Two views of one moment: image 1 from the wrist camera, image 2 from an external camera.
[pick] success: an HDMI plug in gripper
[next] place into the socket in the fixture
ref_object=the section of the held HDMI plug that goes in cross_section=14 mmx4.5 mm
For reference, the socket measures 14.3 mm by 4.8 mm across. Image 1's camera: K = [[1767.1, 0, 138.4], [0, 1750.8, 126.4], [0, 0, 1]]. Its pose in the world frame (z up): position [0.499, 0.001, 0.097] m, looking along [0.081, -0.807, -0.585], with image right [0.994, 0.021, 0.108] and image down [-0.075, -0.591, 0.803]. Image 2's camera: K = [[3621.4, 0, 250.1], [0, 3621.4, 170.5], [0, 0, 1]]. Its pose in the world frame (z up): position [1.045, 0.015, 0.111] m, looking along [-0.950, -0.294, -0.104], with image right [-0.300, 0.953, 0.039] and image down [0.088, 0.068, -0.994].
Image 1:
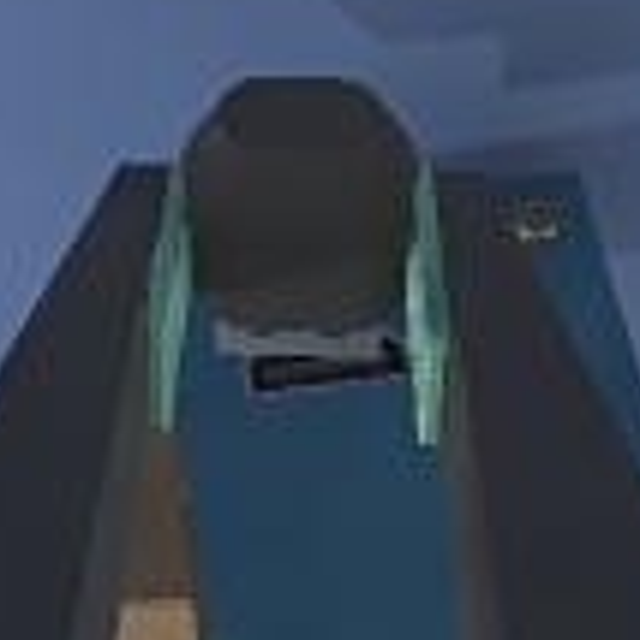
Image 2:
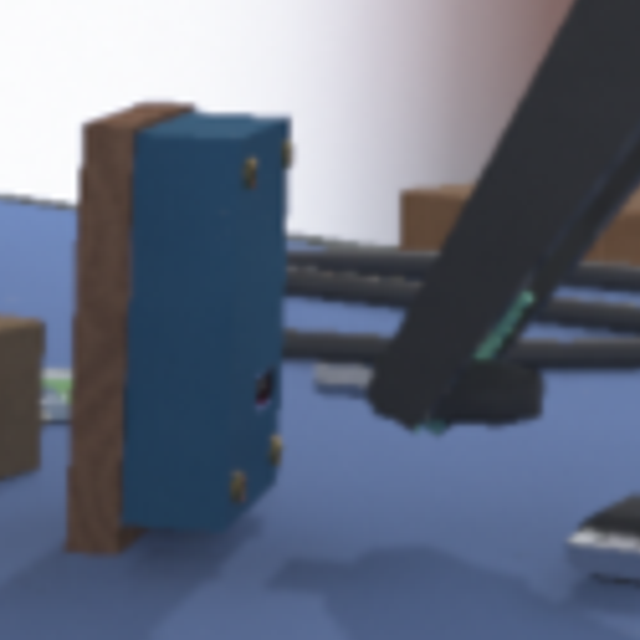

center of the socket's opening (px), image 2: (264, 388)
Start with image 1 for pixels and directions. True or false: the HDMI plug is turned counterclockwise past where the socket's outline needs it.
False
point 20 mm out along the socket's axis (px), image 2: (395, 397)
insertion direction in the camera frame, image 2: [-0.98, -0.06, 0.19]
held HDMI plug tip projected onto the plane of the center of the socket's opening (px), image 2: (268, 376)
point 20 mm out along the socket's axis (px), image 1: (324, 247)
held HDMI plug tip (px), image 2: (321, 380)
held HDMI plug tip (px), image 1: (297, 334)
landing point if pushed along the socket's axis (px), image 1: (299, 378)
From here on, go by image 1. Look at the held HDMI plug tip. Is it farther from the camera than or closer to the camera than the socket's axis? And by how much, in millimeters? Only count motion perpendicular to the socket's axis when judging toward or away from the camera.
closer, 1.8 mm
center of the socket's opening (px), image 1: (326, 360)
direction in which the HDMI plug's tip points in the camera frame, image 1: [0.07, 0.58, 0.81]
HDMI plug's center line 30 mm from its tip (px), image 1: (299, 139)
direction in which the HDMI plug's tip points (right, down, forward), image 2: [-0.98, -0.06, 0.21]
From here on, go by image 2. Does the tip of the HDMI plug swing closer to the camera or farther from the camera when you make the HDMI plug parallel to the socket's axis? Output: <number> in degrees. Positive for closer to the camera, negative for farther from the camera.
1.3
